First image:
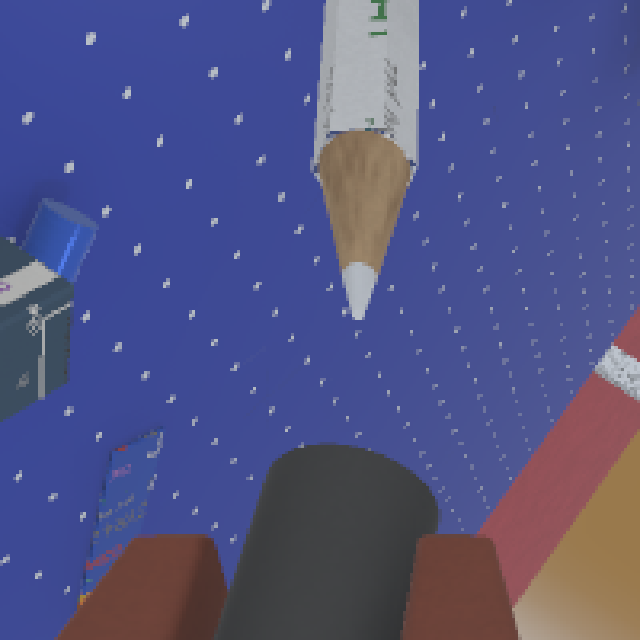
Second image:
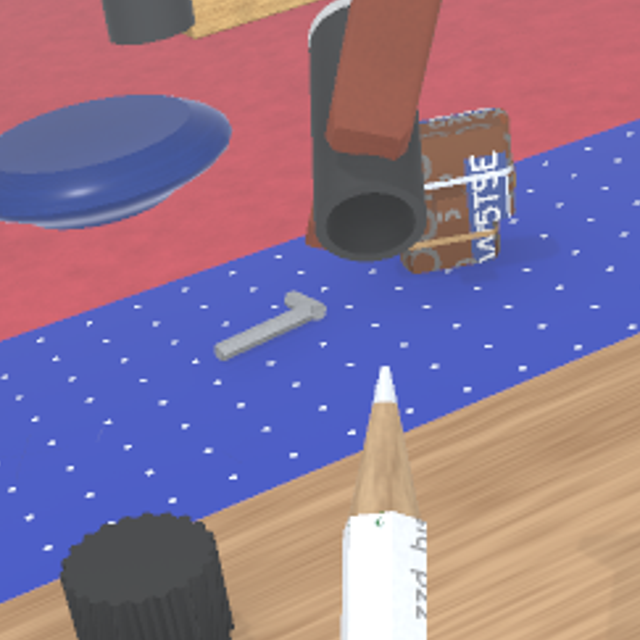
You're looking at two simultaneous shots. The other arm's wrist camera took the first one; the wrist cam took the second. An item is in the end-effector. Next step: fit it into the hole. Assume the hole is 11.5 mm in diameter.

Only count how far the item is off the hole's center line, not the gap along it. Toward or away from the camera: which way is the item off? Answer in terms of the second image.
Away from the camera
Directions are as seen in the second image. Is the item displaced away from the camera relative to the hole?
Yes
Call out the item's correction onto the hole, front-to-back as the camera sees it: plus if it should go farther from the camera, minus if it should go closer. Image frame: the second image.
-3.8 mm
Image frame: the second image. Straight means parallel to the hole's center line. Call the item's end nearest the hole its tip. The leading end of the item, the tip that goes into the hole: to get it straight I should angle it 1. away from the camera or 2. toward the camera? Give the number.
1
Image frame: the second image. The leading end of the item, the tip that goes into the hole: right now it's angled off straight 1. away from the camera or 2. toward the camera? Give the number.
2
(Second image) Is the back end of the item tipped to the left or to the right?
left
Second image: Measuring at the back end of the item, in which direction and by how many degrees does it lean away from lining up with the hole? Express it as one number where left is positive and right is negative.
+3°
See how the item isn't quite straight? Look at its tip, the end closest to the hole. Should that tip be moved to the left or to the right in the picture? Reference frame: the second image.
Left
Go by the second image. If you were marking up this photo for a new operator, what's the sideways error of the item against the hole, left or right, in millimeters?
Right, 0.8 mm
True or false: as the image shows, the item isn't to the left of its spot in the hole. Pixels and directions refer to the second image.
True
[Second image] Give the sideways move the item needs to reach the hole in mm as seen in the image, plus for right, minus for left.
-0.8 mm
